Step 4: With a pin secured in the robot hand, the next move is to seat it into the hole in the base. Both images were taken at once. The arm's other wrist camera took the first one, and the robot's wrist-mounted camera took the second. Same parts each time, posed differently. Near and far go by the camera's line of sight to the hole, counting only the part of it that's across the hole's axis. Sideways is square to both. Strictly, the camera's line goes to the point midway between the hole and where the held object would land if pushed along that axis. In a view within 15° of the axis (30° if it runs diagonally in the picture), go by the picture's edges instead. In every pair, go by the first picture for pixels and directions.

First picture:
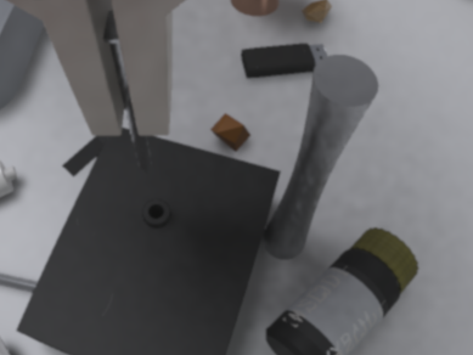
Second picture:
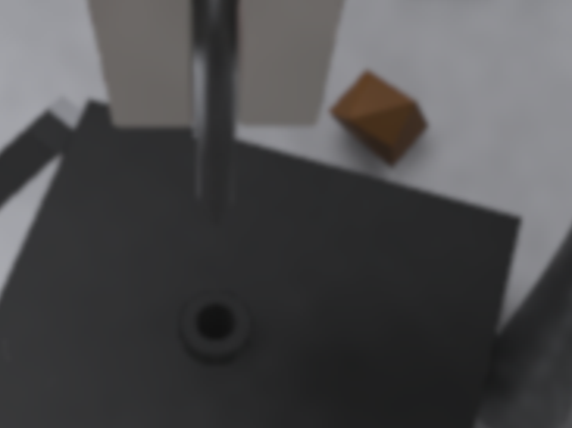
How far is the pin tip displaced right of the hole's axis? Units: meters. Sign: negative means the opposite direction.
0.0000

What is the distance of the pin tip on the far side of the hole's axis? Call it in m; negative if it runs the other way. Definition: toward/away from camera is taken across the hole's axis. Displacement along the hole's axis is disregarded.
-0.0001

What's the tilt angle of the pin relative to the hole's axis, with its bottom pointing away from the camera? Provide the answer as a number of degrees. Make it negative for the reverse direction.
0

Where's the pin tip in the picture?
[147, 173]

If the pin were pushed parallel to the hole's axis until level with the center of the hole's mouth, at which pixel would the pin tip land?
[156, 211]

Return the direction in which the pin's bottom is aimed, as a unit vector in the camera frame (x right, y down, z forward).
[0.00, 0.53, 0.85]

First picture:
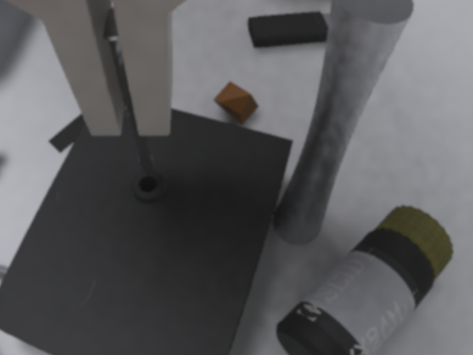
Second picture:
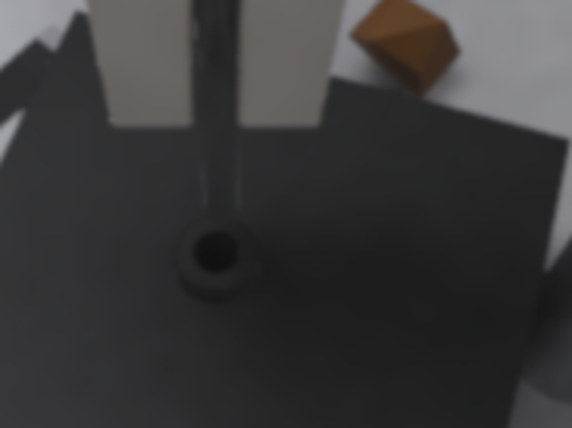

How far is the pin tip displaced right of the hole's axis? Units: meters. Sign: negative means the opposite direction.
0.0011

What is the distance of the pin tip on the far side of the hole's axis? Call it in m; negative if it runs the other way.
0.0014

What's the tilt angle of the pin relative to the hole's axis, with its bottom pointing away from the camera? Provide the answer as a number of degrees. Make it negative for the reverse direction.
-1

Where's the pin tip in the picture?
[149, 175]

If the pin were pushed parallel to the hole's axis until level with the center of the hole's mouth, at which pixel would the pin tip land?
[150, 179]

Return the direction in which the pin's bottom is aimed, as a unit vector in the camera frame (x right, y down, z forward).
[0.02, 0.55, 0.83]

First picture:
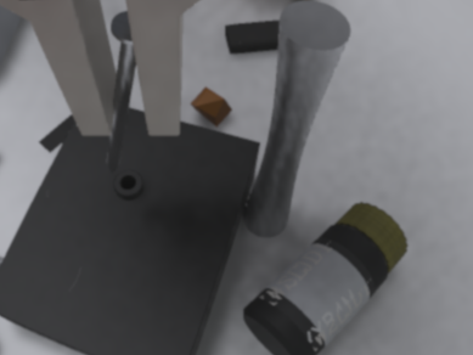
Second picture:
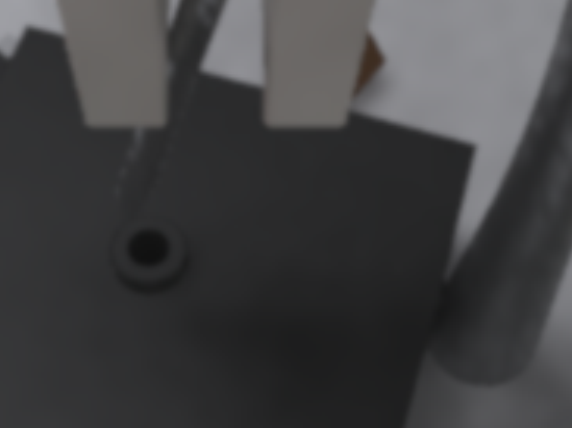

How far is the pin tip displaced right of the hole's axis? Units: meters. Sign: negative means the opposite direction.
-0.0040

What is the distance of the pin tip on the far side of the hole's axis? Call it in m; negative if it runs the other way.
-0.0047

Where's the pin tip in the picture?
[112, 171]

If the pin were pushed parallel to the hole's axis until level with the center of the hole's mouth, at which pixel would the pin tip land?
[121, 197]

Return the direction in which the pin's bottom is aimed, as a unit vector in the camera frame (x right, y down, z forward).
[-0.23, 0.52, 0.82]

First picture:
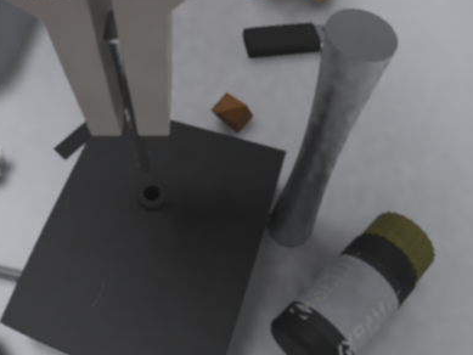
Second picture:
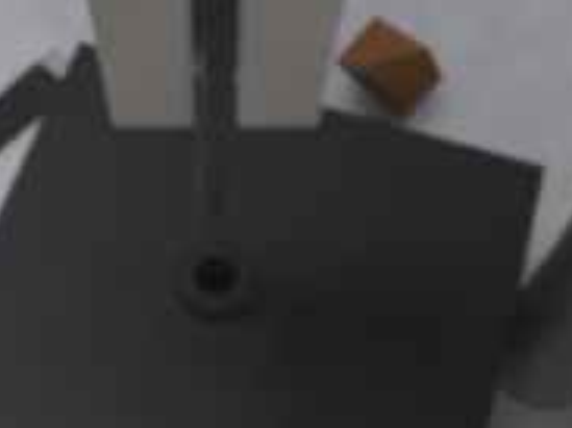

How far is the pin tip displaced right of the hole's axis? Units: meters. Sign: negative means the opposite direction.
0.0000

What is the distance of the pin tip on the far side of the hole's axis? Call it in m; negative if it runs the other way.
0.0000

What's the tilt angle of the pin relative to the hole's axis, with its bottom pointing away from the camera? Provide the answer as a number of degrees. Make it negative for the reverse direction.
0

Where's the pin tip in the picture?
[147, 173]

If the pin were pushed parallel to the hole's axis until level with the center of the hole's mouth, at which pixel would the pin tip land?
[151, 193]

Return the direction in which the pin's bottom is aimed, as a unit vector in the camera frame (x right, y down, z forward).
[0.00, 0.53, 0.85]

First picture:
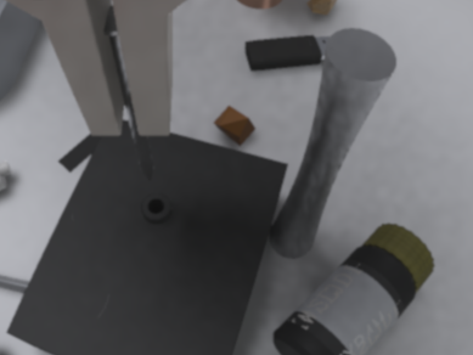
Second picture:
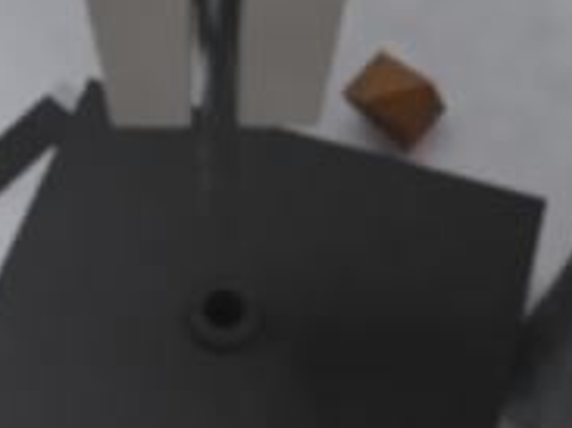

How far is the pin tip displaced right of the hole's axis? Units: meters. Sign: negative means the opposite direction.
0.0000

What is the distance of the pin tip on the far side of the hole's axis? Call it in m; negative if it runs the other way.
-0.0001

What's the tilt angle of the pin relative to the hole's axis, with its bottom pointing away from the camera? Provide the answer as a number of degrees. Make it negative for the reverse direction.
-3

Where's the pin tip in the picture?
[149, 179]

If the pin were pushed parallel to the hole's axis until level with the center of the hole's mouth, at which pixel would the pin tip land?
[156, 206]

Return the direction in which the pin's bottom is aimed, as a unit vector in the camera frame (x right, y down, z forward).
[0.02, 0.59, 0.81]
